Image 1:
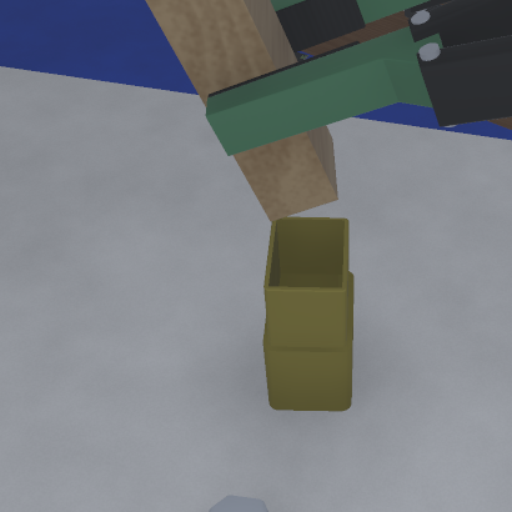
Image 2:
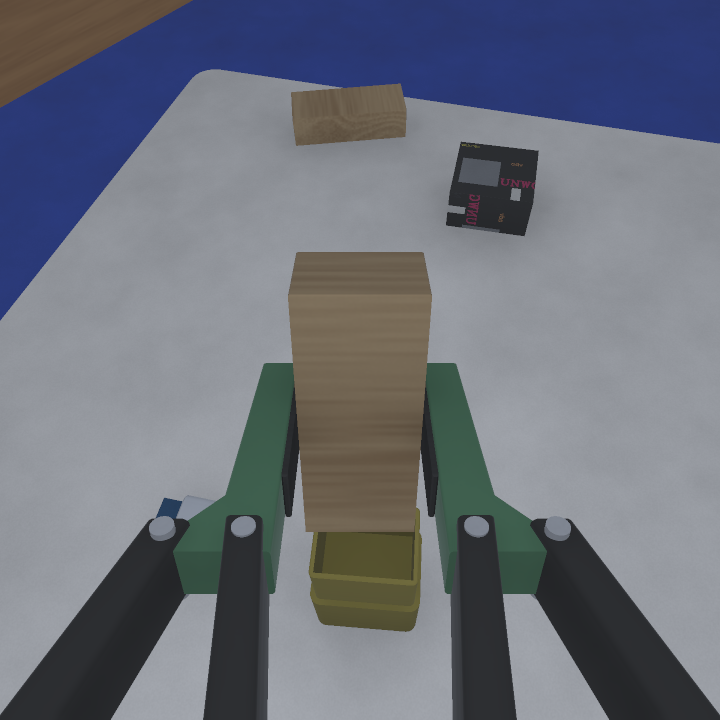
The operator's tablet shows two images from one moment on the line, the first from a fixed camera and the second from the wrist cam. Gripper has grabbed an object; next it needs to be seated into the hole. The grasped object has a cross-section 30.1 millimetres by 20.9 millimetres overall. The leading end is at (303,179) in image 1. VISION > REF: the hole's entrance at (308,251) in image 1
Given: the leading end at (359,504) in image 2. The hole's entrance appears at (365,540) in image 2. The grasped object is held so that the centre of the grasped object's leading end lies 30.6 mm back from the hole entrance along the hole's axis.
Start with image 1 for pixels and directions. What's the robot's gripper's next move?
Swing the object's tail end 20° right, pivoting on its leading end. Twist it 5° clockwise, as seen from its tail end. Move the object 1 mm away from the camera. Then slide it straight in.

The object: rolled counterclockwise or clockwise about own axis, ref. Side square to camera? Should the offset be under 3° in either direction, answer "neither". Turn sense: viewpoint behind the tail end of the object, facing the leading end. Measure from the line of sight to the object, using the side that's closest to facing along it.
Clockwise

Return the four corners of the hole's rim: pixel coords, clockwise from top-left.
(276,218), (344,220), (342,287), (268,286)

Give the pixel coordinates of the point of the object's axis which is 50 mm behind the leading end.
(230,35)

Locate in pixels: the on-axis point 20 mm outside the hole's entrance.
(306,204)

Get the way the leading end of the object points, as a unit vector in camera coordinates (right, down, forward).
[0.33, 0.65, 0.69]

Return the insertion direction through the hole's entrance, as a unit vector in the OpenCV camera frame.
[-0.02, 0.69, 0.72]

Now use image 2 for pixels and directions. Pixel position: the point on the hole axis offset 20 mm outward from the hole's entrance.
(364,519)

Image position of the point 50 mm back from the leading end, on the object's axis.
(359,364)

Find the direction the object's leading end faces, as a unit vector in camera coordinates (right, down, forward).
[0.00, 0.82, 0.57]

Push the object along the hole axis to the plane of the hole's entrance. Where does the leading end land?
(362,538)

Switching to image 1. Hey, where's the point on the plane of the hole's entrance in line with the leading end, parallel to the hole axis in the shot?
(306,254)
